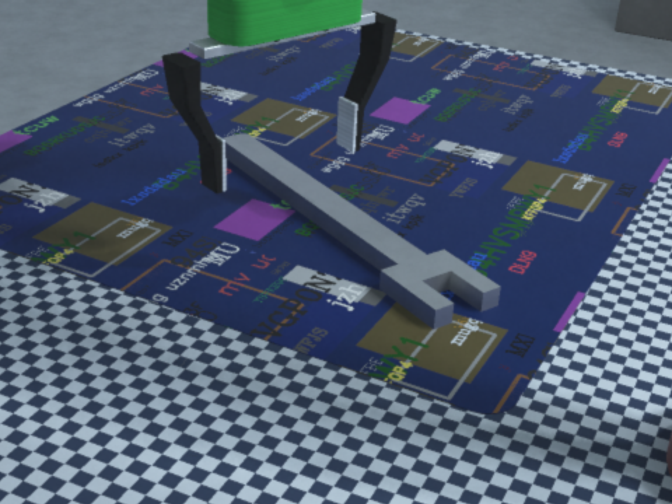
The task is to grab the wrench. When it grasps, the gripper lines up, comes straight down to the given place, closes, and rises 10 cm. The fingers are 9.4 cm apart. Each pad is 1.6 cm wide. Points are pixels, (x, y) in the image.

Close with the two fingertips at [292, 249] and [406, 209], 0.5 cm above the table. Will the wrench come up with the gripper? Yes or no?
Yes
